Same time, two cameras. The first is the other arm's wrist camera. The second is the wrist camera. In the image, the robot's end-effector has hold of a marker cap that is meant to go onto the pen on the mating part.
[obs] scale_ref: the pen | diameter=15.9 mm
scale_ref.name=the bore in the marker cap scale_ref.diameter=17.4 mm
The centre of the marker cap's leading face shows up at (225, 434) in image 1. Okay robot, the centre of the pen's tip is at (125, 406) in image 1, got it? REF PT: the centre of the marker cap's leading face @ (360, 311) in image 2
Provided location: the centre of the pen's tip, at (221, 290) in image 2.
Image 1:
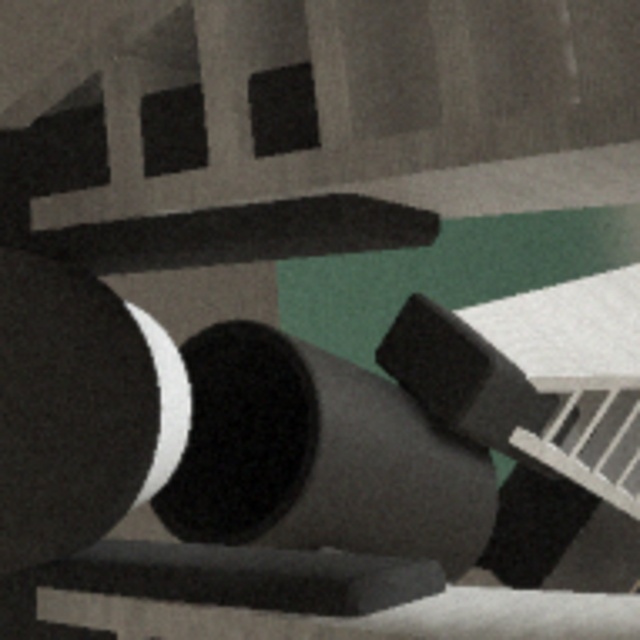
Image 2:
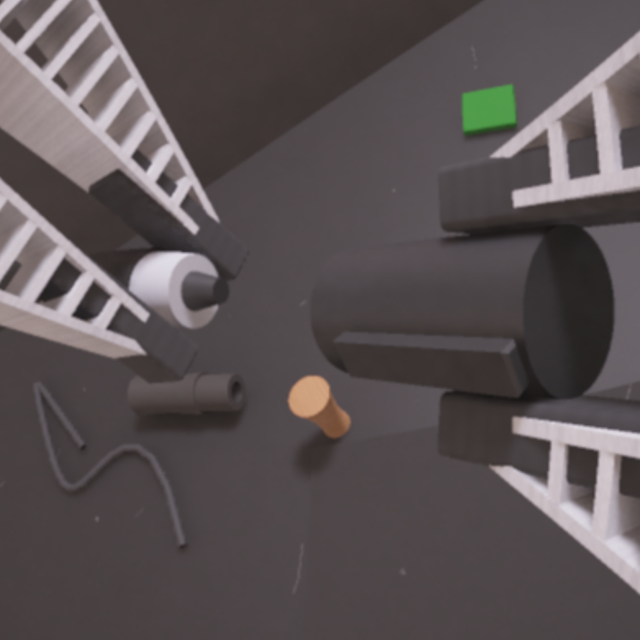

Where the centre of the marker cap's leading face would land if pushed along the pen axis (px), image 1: (100, 445)
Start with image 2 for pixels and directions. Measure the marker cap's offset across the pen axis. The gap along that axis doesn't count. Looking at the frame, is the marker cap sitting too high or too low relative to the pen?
Too low
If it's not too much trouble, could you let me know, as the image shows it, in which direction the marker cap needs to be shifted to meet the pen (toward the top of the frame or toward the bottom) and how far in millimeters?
Toward the top of the frame, 3.3 mm
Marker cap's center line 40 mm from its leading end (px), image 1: (415, 500)
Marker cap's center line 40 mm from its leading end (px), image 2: (569, 311)
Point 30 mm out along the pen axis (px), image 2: (360, 290)
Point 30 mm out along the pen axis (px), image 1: (245, 402)
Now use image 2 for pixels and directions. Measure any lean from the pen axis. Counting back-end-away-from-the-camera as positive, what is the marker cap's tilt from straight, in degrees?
-20 degrees
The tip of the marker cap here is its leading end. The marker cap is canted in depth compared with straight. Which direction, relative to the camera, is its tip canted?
Away from the camera
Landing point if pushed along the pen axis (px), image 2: (220, 308)
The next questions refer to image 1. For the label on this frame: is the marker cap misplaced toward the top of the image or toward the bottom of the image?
Bottom
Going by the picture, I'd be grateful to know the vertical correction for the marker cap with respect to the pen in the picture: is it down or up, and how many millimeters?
Up, 2.6 mm
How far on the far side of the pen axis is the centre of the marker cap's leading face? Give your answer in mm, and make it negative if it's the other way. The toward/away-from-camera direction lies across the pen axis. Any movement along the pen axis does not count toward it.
+2.1
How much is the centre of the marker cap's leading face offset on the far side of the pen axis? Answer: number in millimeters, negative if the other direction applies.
+2.1
